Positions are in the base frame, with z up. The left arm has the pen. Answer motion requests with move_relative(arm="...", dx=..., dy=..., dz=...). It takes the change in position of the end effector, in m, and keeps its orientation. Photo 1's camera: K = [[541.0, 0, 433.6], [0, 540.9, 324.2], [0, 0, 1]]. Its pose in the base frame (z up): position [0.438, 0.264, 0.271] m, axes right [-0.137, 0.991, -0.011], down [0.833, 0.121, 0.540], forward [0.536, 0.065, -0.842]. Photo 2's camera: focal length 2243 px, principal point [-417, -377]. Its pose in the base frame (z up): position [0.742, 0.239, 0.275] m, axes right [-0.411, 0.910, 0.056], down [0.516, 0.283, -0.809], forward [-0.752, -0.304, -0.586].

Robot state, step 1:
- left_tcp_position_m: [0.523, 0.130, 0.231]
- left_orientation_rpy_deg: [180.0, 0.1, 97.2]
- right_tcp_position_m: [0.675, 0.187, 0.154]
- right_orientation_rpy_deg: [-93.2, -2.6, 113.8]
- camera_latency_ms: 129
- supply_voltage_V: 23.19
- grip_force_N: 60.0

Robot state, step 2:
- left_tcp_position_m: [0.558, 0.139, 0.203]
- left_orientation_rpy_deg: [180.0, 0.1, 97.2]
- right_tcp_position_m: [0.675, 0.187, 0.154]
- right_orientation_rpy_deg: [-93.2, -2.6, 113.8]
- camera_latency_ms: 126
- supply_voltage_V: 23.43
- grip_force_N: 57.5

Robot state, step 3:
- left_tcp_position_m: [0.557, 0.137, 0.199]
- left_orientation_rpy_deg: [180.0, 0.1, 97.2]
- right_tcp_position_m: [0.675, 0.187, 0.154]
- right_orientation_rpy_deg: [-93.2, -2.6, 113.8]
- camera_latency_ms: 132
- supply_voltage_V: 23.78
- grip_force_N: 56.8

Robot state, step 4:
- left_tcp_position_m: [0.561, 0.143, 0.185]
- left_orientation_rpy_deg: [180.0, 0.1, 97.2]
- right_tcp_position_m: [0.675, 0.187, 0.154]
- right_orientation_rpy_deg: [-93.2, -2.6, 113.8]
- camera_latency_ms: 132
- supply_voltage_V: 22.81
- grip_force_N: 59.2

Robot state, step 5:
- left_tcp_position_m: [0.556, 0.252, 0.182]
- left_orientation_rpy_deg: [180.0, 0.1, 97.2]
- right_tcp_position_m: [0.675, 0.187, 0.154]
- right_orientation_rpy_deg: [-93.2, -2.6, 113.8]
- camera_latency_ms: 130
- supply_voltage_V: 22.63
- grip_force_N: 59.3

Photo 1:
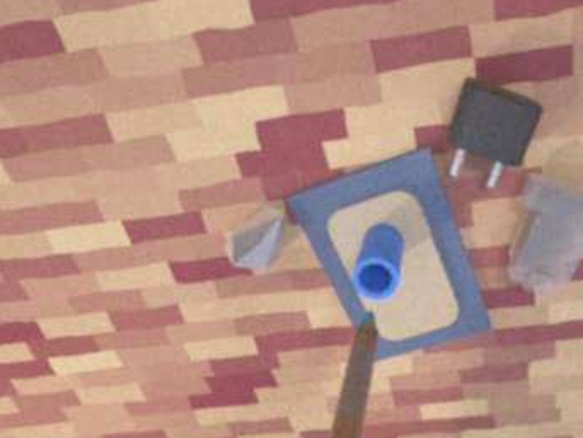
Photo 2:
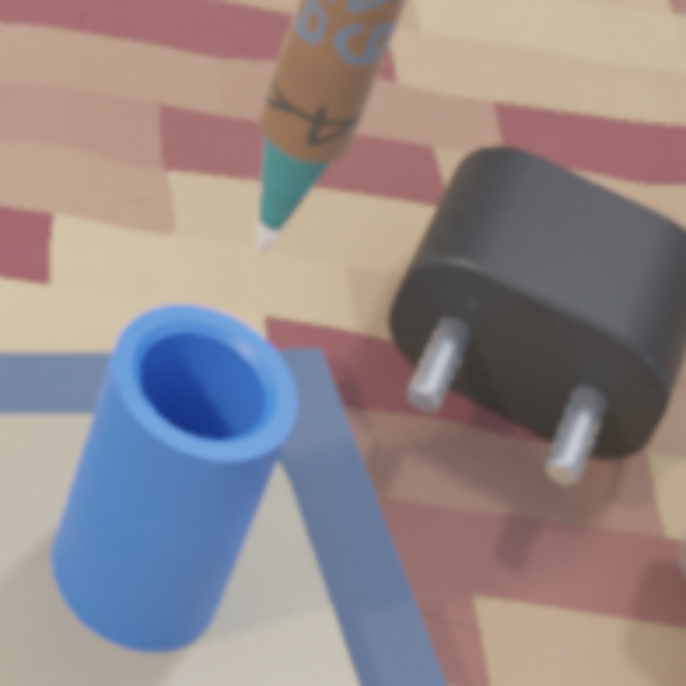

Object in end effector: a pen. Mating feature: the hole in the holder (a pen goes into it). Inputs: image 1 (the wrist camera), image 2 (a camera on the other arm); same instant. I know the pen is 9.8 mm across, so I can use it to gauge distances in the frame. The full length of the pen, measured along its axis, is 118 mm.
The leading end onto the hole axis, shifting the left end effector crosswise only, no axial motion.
move_relative(arm="left", dx=0.000, dy=-0.001, dz=0.000)
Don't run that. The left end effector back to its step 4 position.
move_relative(arm="left", dx=0.005, dy=-0.109, dz=0.003)
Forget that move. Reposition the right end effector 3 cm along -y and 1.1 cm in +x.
move_relative(arm="right", dx=0.011, dy=-0.030, dz=0.000)
